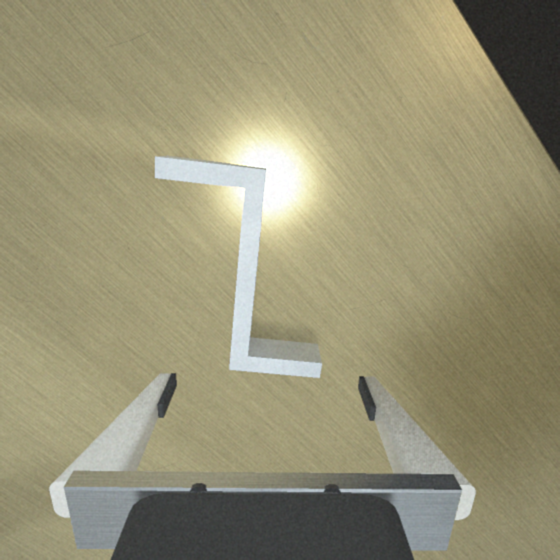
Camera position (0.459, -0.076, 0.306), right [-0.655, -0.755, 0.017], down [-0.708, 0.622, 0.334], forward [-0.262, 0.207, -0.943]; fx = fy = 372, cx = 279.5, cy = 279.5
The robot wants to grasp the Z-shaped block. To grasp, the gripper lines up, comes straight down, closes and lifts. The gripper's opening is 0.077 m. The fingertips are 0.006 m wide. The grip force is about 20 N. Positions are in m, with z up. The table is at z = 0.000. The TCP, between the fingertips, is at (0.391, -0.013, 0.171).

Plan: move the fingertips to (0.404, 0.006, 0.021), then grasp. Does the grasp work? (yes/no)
yes

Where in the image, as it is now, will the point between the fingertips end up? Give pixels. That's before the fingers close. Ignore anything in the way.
(241, 273)

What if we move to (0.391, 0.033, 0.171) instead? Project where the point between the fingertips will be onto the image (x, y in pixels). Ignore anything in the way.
(191, 438)

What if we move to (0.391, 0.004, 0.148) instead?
(242, 373)

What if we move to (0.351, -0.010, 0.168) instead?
(319, 436)

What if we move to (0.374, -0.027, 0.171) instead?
(318, 386)

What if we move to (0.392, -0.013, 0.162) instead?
(266, 367)

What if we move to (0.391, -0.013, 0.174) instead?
(268, 385)

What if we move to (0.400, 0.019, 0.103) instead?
(220, 336)

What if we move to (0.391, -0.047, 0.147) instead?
(323, 309)
